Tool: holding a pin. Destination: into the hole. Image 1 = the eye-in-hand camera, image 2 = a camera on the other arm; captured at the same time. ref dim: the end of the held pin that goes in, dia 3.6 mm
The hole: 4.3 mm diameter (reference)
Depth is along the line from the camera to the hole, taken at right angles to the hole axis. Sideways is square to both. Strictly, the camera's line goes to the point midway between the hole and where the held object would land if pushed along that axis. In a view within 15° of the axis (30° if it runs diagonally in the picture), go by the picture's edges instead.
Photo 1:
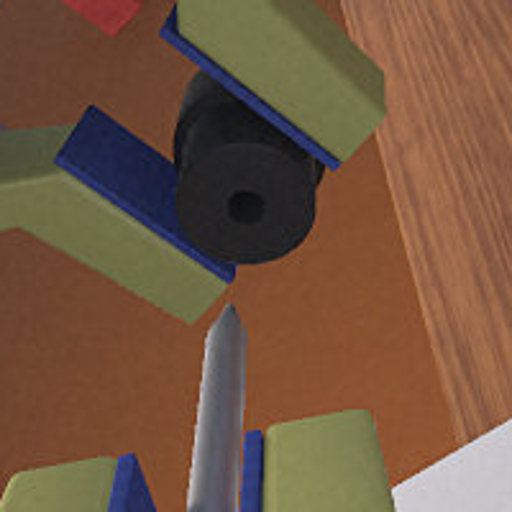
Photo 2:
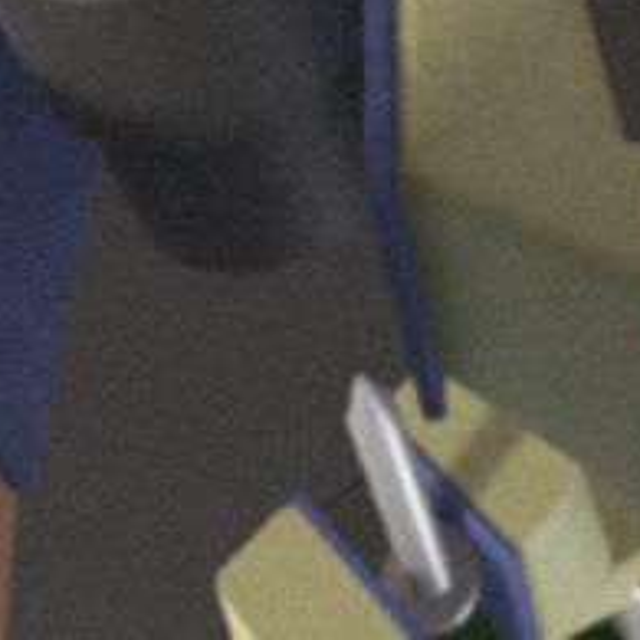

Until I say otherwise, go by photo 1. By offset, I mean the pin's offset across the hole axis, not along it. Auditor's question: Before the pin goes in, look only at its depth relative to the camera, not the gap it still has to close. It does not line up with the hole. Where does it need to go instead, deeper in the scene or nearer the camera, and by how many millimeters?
Deeper in the scene, 2.4 mm

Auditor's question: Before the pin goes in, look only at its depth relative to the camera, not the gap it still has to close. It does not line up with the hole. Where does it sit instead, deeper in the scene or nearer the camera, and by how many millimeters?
Nearer the camera, 2.4 mm

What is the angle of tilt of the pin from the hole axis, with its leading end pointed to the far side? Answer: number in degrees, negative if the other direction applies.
0

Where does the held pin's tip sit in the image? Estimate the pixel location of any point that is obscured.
(230, 305)

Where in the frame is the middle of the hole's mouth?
(246, 207)

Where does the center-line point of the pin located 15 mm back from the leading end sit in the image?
(221, 405)

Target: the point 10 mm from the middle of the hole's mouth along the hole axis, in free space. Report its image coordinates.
(242, 252)

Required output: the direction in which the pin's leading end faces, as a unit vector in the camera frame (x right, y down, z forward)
[-0.15, -0.51, 0.85]

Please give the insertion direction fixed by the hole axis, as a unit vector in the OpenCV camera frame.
[-0.15, -0.51, 0.85]

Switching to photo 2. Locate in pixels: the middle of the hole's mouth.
(263, 150)

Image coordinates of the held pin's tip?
(360, 377)

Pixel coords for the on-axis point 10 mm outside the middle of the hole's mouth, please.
(297, 243)

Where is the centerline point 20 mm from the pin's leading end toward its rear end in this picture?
(405, 505)

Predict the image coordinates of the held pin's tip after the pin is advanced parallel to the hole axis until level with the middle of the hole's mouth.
(290, 174)

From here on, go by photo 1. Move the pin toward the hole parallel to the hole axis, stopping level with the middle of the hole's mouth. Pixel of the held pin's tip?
(241, 188)
